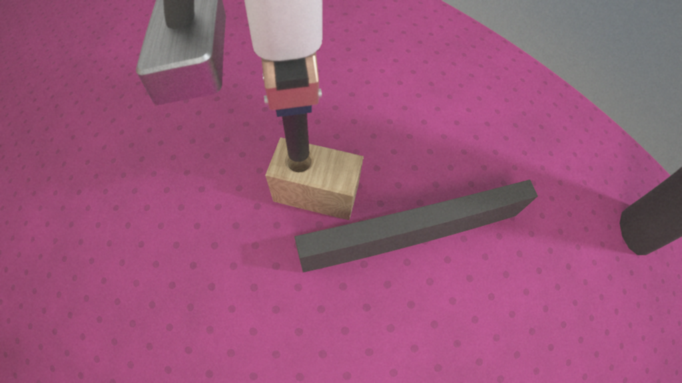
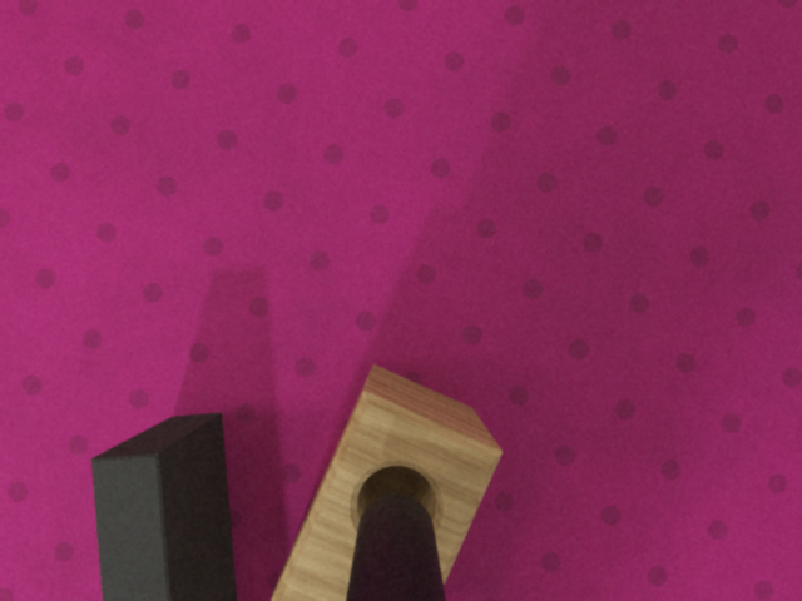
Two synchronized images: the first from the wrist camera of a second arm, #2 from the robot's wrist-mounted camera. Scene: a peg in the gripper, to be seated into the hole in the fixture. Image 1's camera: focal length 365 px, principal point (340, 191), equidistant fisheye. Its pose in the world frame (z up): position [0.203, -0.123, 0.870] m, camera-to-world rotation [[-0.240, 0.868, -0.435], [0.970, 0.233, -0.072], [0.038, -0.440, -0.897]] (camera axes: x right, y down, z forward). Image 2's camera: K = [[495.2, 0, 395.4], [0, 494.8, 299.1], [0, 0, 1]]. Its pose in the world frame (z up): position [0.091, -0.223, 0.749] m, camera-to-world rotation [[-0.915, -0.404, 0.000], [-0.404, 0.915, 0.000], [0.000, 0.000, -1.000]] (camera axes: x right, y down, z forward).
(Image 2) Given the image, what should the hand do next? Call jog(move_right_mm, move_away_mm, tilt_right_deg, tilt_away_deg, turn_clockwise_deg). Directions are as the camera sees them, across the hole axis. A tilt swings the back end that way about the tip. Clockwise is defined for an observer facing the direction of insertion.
jog(0.1, -0.2, 0, 0, 0)
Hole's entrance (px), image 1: (299, 160)
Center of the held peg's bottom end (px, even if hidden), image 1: (298, 154)
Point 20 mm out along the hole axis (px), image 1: (297, 146)
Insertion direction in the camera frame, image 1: [-0.04, 0.44, 0.90]
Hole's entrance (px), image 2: (396, 507)
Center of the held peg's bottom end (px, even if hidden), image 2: (395, 527)
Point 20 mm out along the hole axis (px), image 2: (396, 552)
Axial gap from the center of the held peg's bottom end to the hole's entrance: 9 mm
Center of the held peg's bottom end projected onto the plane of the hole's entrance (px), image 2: (395, 508)
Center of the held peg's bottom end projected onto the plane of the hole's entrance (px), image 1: (299, 160)
